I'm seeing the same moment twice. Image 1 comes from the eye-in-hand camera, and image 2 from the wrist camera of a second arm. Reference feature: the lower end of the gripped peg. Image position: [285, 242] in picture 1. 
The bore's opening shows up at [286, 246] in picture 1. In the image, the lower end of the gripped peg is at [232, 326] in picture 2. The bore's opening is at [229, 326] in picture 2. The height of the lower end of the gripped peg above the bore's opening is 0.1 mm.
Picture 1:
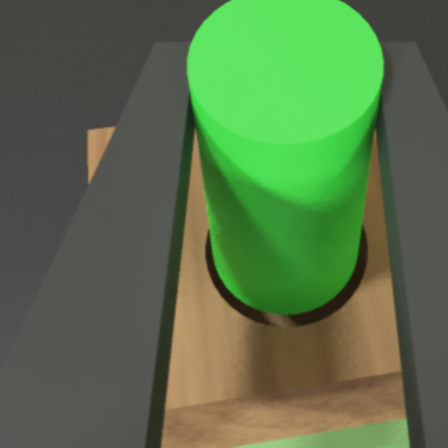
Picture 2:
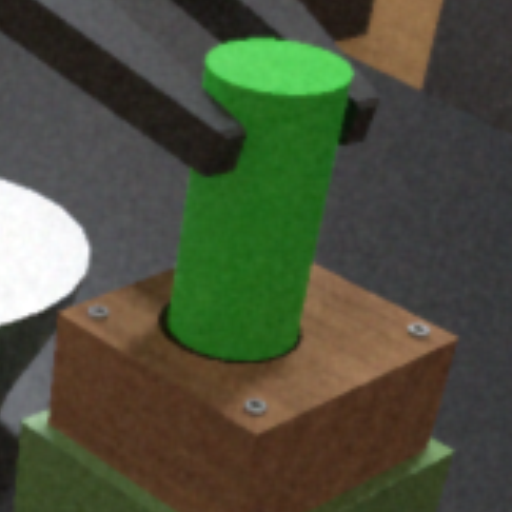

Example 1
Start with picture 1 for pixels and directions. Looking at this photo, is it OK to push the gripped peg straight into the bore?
Yes. It's lined up and straight, so guide it straight in.
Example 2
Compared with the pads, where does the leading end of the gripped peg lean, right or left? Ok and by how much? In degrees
0 deg
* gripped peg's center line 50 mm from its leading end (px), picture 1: [285, 67]
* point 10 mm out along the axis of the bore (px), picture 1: [286, 218]
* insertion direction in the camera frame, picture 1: [0.00, 0.66, 0.75]
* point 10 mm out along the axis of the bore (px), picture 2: [237, 280]
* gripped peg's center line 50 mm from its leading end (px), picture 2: [277, 74]
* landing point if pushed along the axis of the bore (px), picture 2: [232, 327]
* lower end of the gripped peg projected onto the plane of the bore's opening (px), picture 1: [285, 243]
